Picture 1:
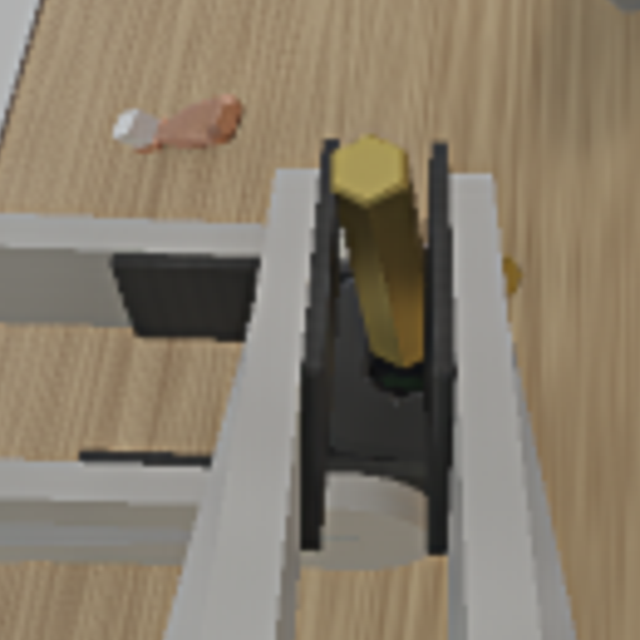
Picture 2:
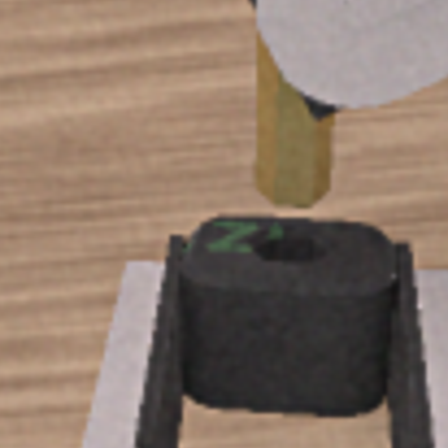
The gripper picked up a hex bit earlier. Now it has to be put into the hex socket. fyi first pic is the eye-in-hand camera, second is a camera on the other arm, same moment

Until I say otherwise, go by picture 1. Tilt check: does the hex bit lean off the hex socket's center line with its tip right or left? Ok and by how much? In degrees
Right, 7 degrees
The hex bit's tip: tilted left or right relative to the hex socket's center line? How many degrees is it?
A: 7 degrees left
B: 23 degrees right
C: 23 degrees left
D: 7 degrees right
D
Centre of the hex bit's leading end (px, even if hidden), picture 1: (405, 337)
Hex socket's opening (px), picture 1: (403, 362)
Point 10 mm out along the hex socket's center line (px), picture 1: (405, 321)
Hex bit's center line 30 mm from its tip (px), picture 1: (374, 194)
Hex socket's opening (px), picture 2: (292, 244)
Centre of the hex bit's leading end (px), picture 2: (292, 193)
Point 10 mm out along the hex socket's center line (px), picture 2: (294, 159)
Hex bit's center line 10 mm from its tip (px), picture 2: (295, 110)
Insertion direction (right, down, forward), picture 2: [-0.04, 0.89, 0.46]
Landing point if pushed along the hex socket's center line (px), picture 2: (291, 244)
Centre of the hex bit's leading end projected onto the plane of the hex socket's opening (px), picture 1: (404, 361)
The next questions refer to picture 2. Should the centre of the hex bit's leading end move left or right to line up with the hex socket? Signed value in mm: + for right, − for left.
0
